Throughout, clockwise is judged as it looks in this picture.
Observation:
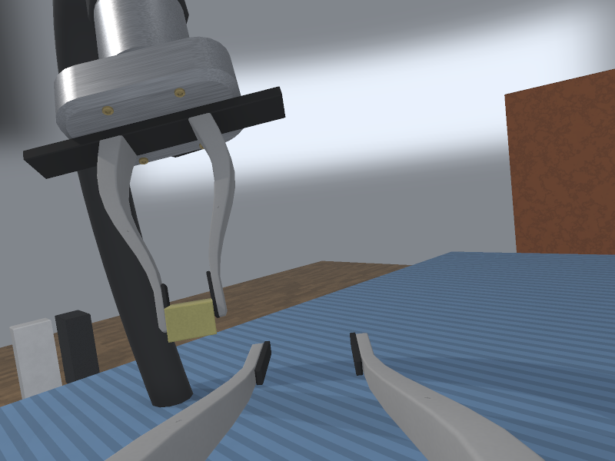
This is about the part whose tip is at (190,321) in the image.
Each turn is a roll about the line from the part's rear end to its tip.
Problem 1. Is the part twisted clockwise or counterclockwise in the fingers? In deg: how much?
Clockwise, 7 degrees
